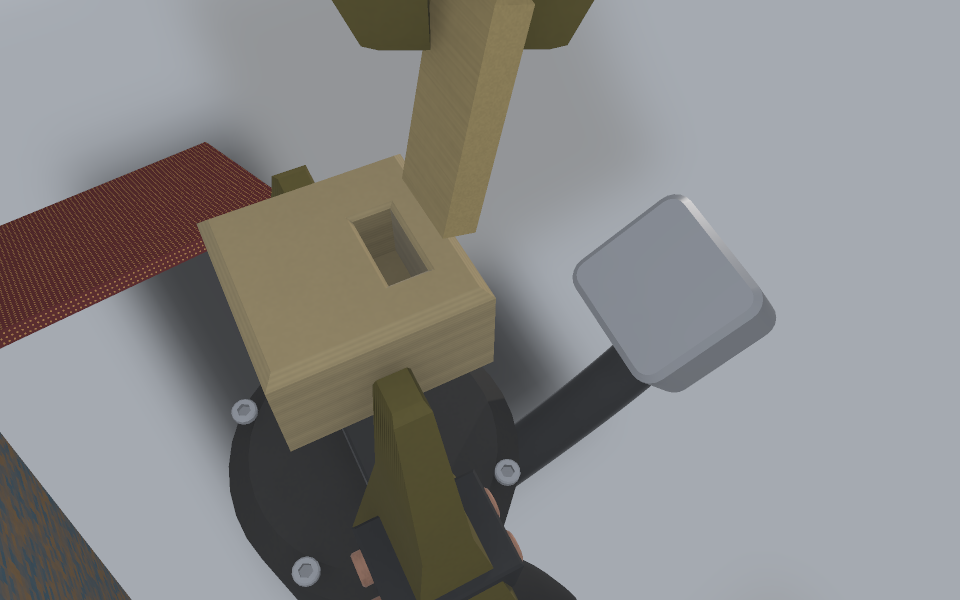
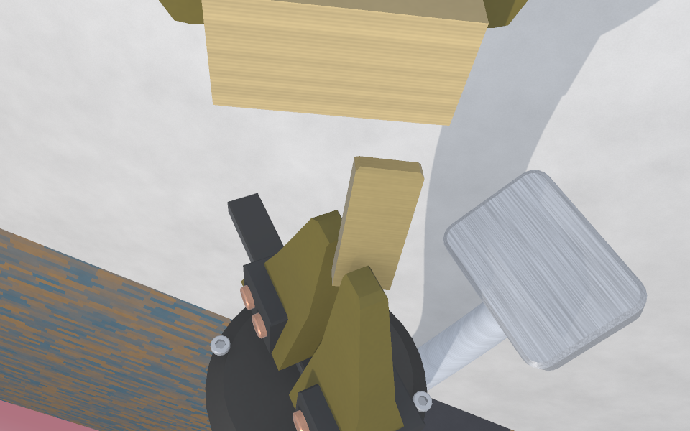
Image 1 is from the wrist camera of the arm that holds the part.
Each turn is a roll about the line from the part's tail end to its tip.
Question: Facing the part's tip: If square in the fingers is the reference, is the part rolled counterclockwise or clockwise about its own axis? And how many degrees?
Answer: Clockwise, 27°
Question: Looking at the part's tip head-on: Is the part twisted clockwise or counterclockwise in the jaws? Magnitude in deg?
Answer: Clockwise, 27°
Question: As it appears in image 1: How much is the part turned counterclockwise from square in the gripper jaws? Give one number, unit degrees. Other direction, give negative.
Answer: 27
